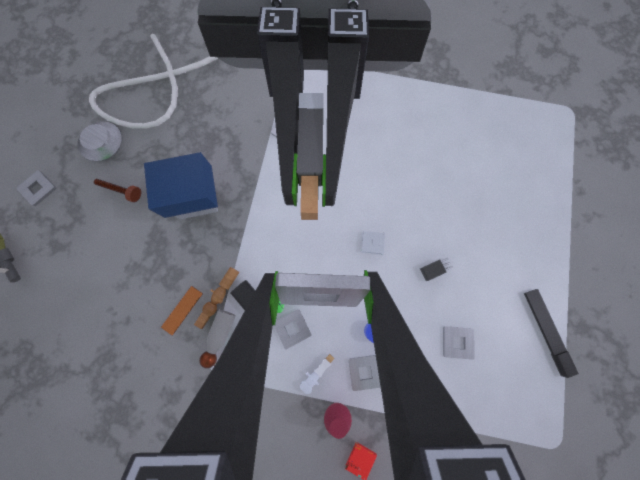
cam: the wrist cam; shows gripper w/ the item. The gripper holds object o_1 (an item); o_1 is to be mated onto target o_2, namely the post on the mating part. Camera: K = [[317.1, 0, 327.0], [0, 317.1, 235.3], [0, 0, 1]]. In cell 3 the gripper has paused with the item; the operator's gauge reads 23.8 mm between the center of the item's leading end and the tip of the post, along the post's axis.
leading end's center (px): (321, 285)
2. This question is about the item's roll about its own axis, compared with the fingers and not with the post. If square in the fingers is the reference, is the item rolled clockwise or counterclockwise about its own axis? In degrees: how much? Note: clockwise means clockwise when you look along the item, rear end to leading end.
3 deg clockwise
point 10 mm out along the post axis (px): (308, 241)
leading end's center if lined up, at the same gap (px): (308, 277)
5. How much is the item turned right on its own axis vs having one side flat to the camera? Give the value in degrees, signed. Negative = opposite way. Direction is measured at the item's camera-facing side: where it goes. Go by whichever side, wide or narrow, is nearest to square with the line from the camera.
+2
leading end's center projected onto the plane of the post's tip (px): (321, 229)
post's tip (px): (309, 216)
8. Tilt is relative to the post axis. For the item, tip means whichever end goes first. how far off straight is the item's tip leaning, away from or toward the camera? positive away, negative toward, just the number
+2°
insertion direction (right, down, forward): [0.00, -0.93, 0.36]
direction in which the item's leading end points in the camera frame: [0.02, -0.92, 0.39]
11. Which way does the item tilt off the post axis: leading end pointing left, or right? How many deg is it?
1 deg right
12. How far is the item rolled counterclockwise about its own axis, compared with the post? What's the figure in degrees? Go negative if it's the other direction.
-3
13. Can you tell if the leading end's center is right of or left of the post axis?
right
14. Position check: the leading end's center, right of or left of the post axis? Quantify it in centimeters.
0.50 cm right
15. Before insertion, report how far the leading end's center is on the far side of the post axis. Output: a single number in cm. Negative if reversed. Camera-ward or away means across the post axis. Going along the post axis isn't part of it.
+1.25
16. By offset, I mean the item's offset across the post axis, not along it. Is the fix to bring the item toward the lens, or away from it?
Toward the lens, 12.5 mm.
